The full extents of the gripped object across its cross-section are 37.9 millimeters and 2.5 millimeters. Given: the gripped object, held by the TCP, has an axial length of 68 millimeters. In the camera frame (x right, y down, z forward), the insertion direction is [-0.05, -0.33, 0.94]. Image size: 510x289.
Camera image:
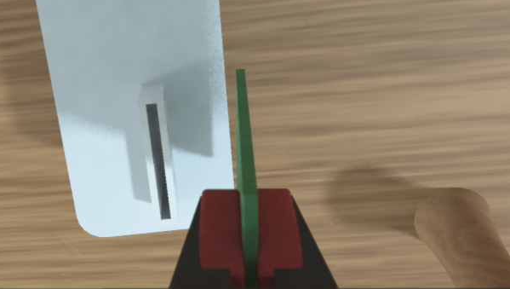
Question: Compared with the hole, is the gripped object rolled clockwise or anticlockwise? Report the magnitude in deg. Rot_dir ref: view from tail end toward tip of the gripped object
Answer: Clockwise, 4°
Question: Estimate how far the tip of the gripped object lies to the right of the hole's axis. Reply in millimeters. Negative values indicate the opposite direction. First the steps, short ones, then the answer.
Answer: Tip at [240, 131], hole at [158, 163]
Gap along the axis ≈ 2.8 mm
Pushed straight in, it lands at [239, 127]
Its miss has a component of 83.5 px to the right
Scale that way ≈ 3.36 px/mm
Offset = 83.5 / 3.36 = 24.9 mm
Answer: +24.9
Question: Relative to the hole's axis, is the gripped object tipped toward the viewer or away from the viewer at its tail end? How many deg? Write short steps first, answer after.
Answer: Tip at [240, 131]
50 mm back along its center line: [246, 230]
If it were straight, that would be at [266, 228]
The difference has a component of 0.9 px away from the viewer
At about 4.15 px/mm, that's 0.9 / 4.15 = 0.2 mm
Its tail end leans asin(0.2 / 50) = 0° that way
Answer: 0°
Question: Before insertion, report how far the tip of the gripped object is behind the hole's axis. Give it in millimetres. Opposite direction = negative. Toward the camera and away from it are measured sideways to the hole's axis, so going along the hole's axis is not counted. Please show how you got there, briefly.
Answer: Tip at [240, 131], hole at [158, 163]
Gap along the axis ≈ 2.8 mm
Pushed straight in, it lands at [239, 127]
Its miss has a component of 28.8 px toward the viewer
Scale that way ≈ 3.06 px/mm
Offset = 28.8 / 3.06 = 9.4 mm
Answer: -9.4
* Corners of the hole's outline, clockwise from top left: [145, 104], [156, 103], [171, 218], [160, 219]
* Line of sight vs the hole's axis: 27°
